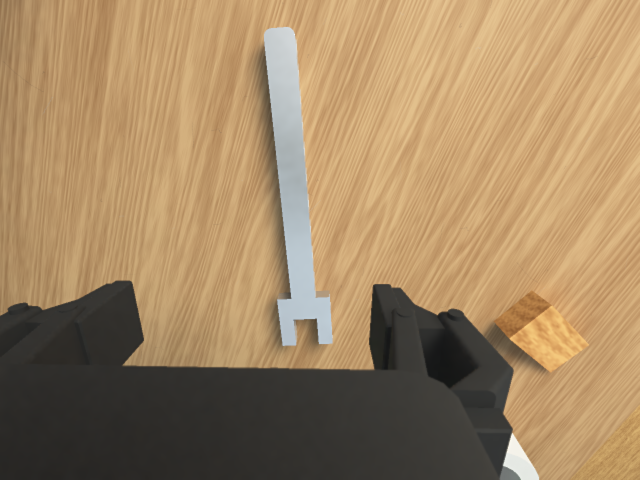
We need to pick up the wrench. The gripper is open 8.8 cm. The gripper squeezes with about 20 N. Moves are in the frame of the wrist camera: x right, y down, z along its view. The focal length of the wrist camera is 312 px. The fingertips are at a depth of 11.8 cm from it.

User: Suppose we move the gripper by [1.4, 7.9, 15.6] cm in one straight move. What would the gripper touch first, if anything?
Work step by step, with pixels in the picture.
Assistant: Path of the gripper's tip: [254, 313] to [308, 361]
Height above the table: 15.8 cm to 3.6 cm
Nothing is in the way.
Answer: Nothing
